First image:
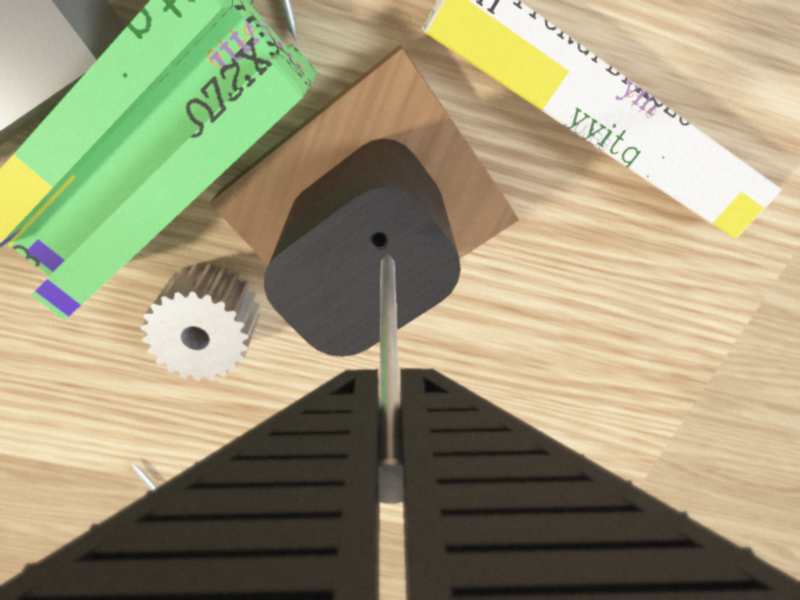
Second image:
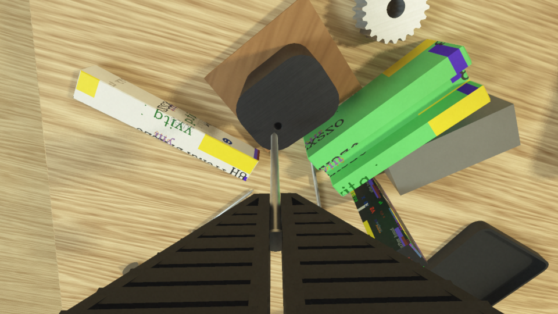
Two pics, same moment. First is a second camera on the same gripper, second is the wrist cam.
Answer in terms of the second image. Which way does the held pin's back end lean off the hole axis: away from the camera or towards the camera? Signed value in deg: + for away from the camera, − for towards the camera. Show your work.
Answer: If it were straight, the held pin would be seen about 23° from end-on
It's seen about 23° from end-on
Its back end leans 23 - 23 = 0°
So: 0
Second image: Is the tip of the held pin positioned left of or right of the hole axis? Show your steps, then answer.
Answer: Tip at [274, 132], hole at [278, 126]
Gap along the axis ≈ 8.4 mm
Pushed straight in, it lands at [274, 126]
Its miss has a component of 3.9 px left
Scale that way ≈ 1.87 px/mm
Offset = 3.9 / 1.87 = 2.1 mm
So: left
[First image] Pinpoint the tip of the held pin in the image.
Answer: [387, 254]
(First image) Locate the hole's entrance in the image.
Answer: [379, 241]
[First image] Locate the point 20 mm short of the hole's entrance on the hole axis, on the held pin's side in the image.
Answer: [378, 275]
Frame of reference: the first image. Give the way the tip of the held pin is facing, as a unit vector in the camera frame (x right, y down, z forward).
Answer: [-0.02, -0.47, 0.88]
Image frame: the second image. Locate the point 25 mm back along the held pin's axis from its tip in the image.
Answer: [274, 155]
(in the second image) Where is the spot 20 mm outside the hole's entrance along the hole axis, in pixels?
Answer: [278, 142]
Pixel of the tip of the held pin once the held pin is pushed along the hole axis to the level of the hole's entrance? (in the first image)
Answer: [387, 241]
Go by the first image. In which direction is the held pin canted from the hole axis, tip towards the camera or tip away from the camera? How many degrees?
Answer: 0°
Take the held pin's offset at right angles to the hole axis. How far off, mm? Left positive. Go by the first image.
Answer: -2.1 mm
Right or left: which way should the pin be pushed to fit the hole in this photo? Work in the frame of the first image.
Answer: It should be pushed to the left.
